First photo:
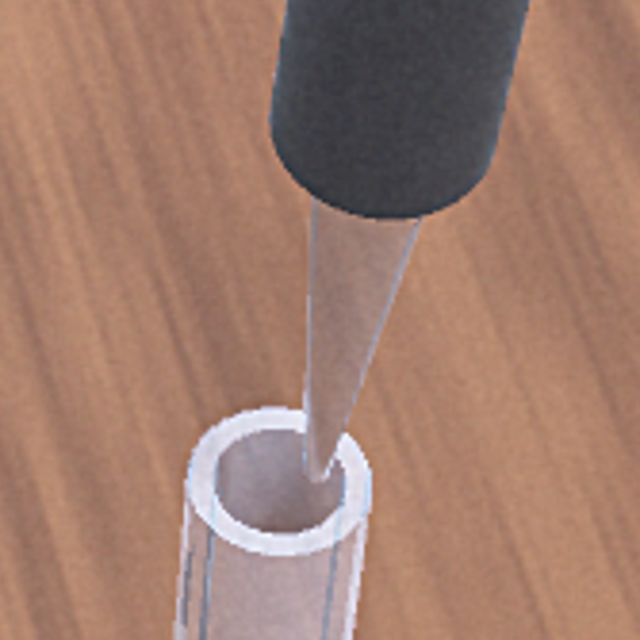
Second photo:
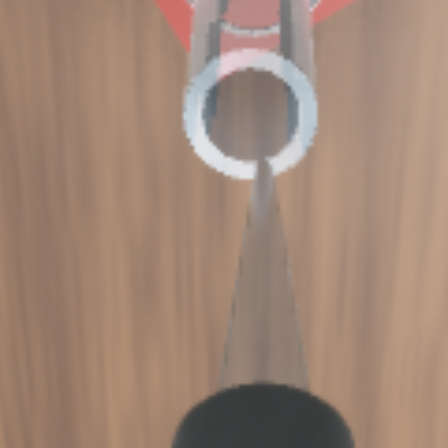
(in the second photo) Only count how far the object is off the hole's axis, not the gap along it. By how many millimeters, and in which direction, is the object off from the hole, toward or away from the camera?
3.7 mm away from the camera
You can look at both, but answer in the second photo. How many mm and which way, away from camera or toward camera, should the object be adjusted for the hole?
3.7 mm toward the camera.
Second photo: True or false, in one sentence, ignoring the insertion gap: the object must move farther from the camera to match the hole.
False, it must not move farther from the camera.
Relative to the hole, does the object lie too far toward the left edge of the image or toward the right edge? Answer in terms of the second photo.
It lies too far toward the right edge.
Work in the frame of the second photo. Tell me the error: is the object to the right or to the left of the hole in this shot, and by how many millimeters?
To the right, 1.5 millimeters
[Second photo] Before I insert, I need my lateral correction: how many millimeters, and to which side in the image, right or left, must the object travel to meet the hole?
1.5 mm, left
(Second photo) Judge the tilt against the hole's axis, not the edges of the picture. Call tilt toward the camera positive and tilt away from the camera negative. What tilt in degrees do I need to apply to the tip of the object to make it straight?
-6.6°
